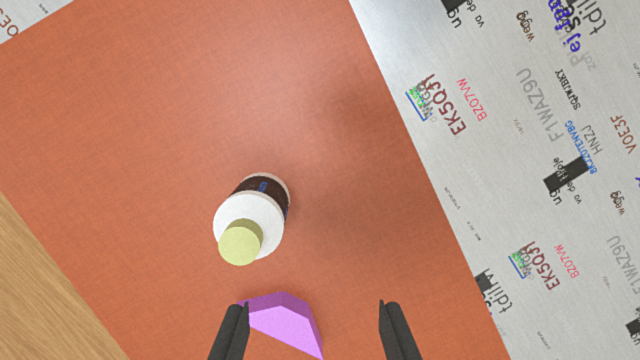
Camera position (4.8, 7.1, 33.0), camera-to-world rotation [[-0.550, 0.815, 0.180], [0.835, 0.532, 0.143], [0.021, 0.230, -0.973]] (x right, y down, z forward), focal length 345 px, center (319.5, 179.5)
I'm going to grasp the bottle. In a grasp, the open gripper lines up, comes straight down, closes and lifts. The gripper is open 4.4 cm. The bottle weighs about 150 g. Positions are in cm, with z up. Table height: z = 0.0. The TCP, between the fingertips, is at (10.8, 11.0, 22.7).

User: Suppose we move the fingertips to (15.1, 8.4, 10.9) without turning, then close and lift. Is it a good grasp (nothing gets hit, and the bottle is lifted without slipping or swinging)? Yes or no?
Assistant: Yes

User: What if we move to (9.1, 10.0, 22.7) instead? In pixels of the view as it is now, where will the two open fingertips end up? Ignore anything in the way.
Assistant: (247, 261) and (382, 259)

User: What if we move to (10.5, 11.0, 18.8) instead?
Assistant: (267, 259) and (365, 257)

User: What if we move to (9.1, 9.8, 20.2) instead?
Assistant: (255, 231) and (367, 229)
